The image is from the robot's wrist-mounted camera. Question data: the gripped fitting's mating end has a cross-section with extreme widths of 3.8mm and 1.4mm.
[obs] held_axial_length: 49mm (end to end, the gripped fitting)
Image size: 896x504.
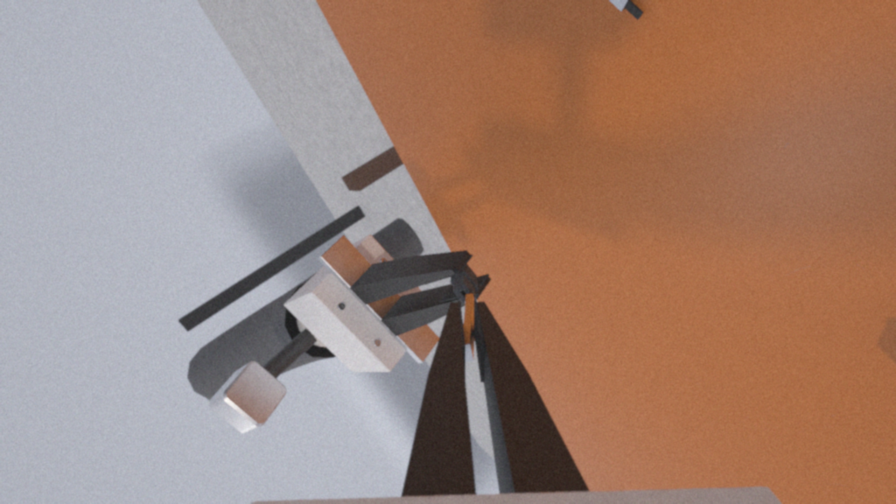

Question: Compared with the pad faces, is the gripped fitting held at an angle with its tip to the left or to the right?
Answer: right

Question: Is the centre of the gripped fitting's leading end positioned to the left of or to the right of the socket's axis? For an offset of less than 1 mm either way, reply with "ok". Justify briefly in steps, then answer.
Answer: Tip at (471, 292), socket at (464, 294)
Gap along the axis ≈ 2.2 mm
Pushed straight in, it lands at (471, 290)
Its miss has a component of 7.0 px to the right
Scale that way ≈ 2.18 px/mm
Offset = 7.0 / 2.18 = 3.2 mm
Final answer: right

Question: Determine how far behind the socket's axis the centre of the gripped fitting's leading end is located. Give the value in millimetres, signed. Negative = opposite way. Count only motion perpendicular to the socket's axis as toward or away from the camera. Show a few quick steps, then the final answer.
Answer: Tip at (471, 292), socket at (464, 294)
Gap along the axis ≈ 2.2 mm
Pushed straight in, it lands at (471, 290)
Its miss has a component of 3.8 px toward the viewer
Scale that way ≈ 1.97 px/mm
Offset = 3.8 / 1.97 = 1.9 mm
Final answer: -1.9

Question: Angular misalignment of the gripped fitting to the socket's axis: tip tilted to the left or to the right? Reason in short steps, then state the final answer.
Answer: Tip at (471, 292)
30 mm back along its center line: (469, 326)
If it were straight, that would be at (474, 326)
The difference has a component of 4.7 px to the left
At about 2.57 px/mm, that's 4.7 / 2.57 = 1.8 mm
Its rear end leans asin(1.8 / 30) = 3° that way, so its tip points to the right
Final answer: right
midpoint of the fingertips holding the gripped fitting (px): (467, 316)
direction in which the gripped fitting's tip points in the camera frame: [0.08, -0.35, 0.93]
